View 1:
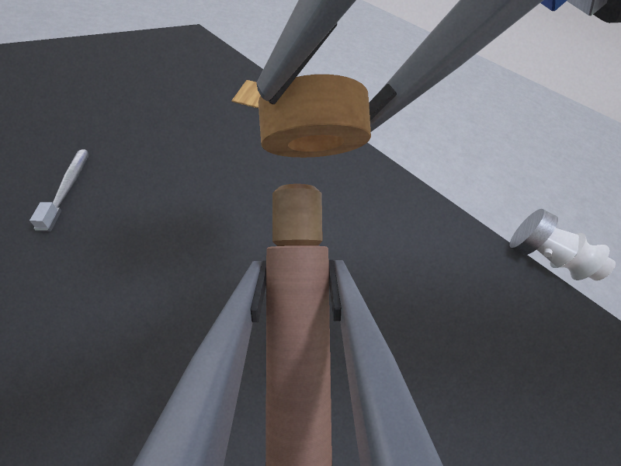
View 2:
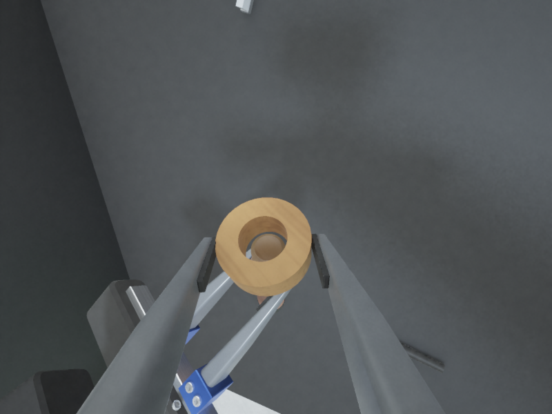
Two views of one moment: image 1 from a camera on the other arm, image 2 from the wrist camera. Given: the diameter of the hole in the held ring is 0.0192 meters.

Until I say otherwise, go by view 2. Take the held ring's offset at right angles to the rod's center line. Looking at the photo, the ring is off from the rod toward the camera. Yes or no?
Yes
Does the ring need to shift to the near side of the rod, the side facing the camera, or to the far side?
far
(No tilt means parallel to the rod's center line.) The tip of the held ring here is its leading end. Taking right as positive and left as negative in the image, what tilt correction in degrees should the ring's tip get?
-7°
